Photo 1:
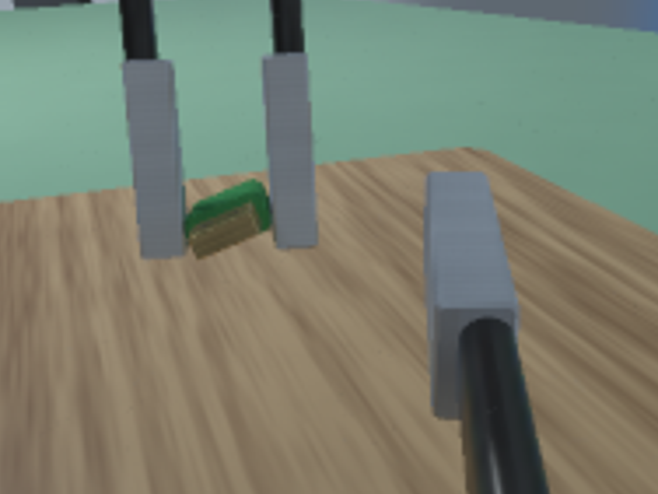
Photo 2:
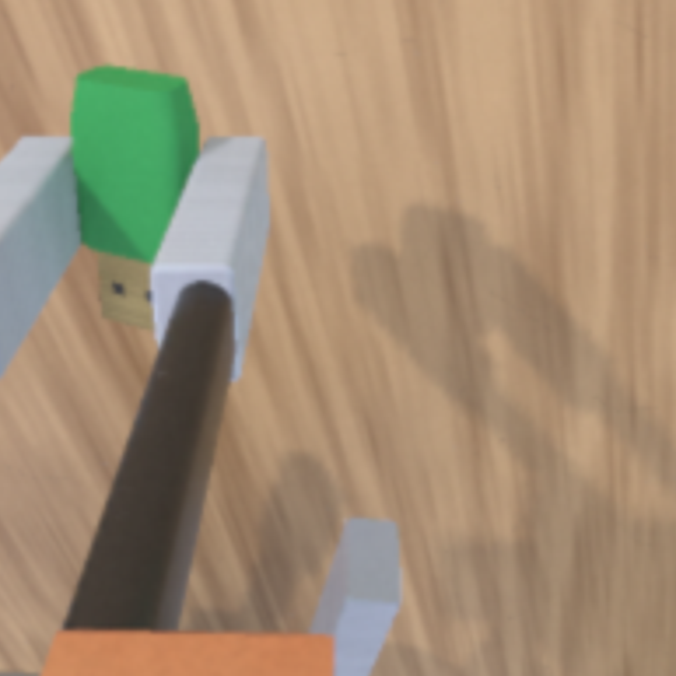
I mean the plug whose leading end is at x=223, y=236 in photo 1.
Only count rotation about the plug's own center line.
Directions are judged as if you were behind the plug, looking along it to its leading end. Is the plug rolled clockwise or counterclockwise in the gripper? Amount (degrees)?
19.9° clockwise
